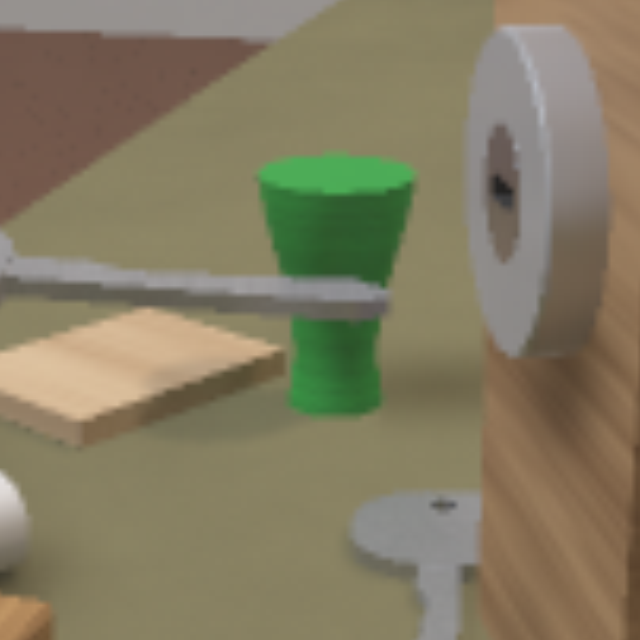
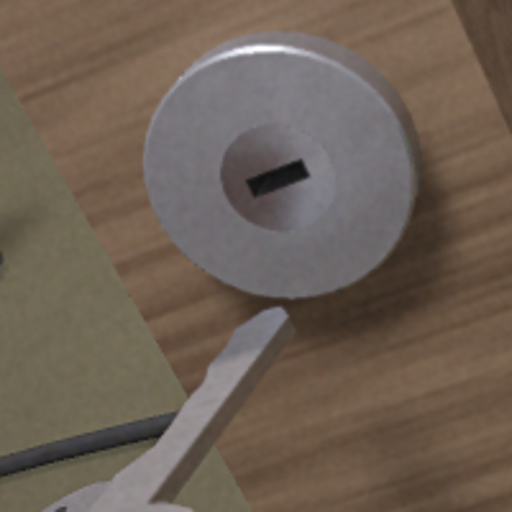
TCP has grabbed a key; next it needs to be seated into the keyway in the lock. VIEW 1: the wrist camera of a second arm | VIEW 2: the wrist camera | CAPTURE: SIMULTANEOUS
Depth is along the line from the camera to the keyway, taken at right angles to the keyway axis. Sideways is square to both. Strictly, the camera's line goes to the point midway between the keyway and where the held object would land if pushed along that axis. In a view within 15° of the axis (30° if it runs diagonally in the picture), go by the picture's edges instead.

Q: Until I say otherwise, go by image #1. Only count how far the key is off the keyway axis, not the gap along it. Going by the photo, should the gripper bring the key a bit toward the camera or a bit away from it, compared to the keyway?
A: A bit toward the camera, 6.2 mm.
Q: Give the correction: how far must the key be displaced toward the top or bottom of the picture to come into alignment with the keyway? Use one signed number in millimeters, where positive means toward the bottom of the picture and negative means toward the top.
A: -9.3 mm
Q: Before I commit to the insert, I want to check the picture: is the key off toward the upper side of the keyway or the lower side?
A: It's off toward the lower side in the picture.
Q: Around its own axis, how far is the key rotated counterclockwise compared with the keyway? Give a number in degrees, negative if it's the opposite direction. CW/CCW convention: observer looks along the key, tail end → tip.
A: -1
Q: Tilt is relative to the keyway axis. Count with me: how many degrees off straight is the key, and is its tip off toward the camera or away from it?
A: 6 degrees, toward the camera.
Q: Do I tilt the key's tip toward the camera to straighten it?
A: No.
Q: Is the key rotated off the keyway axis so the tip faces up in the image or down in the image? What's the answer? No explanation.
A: down
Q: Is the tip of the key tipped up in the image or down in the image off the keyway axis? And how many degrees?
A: down, 6°
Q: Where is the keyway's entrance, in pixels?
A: [502, 192]
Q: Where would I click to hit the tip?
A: [389, 302]
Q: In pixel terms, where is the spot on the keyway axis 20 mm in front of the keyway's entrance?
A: [273, 201]
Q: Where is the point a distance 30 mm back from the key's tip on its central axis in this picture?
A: [51, 278]
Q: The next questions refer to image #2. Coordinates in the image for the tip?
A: [275, 316]
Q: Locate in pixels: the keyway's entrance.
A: [278, 178]
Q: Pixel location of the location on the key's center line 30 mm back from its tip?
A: [135, 498]
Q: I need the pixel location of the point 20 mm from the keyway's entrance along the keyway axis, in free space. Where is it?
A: [229, 268]
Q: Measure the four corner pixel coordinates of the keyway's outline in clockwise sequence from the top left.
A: [244, 179], [302, 158], [311, 176], [254, 198]
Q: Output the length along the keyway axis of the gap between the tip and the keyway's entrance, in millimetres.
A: 9.2 mm
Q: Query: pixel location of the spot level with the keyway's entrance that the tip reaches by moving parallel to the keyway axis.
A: [294, 272]
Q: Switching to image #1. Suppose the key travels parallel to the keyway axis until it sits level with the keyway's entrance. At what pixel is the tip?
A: [490, 297]
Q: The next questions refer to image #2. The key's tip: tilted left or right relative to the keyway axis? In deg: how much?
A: right, 8°
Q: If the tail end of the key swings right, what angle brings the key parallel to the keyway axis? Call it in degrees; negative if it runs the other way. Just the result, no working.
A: 8
